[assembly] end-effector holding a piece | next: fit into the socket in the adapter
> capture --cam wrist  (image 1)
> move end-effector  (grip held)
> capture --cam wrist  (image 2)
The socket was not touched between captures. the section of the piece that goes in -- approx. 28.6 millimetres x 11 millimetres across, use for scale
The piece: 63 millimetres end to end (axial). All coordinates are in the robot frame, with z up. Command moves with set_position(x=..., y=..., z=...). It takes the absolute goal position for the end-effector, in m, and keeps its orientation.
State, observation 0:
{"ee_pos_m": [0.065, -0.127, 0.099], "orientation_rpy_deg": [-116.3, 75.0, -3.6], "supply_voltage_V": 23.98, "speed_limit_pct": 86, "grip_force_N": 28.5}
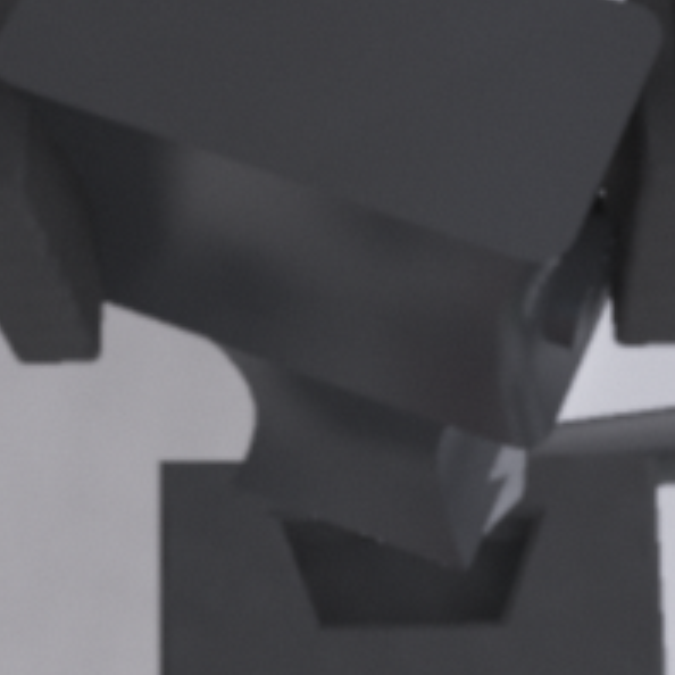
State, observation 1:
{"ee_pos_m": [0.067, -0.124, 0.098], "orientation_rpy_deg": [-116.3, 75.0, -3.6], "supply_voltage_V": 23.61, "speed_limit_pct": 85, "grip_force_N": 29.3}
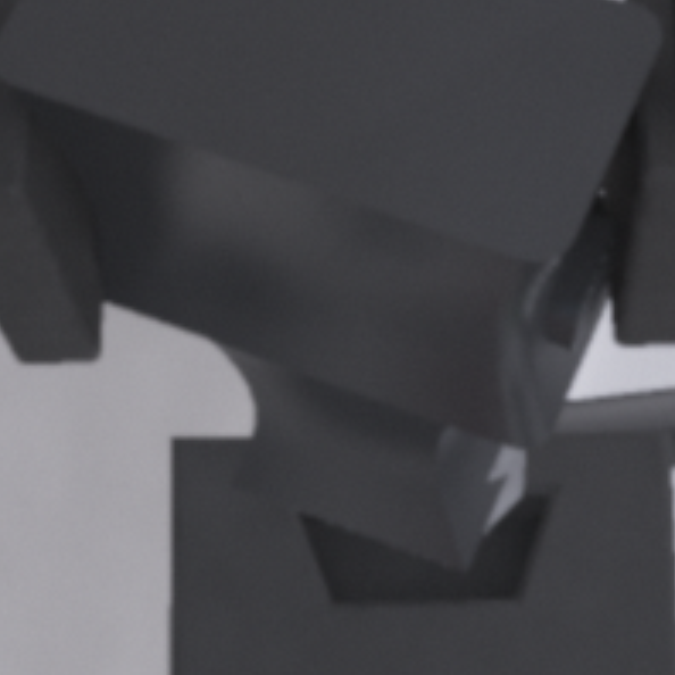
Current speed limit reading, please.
85%
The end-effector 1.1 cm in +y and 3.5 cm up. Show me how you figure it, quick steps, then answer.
Now at [0.067, -0.124, 0.098]
Move by [0.000, 0.011, 0.035]
x: 0.067 + 0.000 = 0.067
y: -0.124 + 0.011 = -0.113
z: 0.098 + 0.035 = 0.133
Answer: set_position(x=0.067, y=-0.113, z=0.133)
